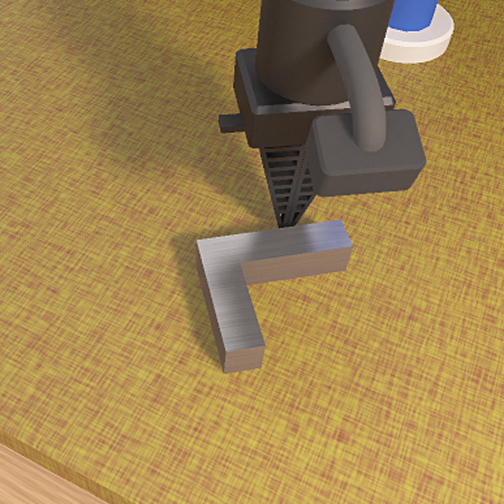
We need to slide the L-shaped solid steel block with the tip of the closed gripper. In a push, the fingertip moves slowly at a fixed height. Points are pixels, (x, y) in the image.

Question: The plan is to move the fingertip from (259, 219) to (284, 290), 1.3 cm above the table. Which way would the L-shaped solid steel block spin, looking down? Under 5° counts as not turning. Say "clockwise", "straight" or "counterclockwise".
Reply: clockwise
